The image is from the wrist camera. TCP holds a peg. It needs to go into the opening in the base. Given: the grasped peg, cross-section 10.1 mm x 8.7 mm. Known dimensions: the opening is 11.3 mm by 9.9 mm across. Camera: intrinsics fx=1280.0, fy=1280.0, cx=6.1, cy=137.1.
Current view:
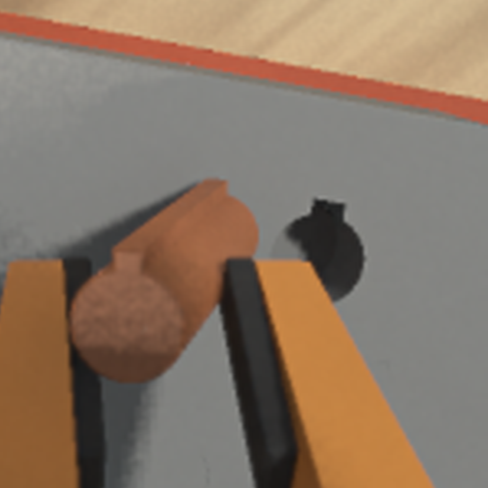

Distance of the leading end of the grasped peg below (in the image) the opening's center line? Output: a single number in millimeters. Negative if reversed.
-3.1

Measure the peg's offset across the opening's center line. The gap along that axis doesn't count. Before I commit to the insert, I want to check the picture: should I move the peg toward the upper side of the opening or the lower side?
Move it toward the lower side in the picture.

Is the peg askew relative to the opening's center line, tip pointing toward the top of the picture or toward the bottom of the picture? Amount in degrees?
Down, 1°

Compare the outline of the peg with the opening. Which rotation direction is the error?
Counterclockwise

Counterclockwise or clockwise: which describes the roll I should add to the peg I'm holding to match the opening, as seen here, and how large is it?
Clockwise, 10°.

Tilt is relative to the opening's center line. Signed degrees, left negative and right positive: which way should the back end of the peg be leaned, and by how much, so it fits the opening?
+19°

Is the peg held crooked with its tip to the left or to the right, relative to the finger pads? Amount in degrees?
Right, 19°
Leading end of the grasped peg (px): (216, 234)
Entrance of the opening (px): (317, 260)
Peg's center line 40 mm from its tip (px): (128, 325)
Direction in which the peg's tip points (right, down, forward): [0.32, -0.10, 0.94]
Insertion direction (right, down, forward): [-0.01, -0.12, 0.99]
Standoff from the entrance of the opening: 1.5 mm
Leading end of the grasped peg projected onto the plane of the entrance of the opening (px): (213, 231)
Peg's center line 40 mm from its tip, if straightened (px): (313, 342)
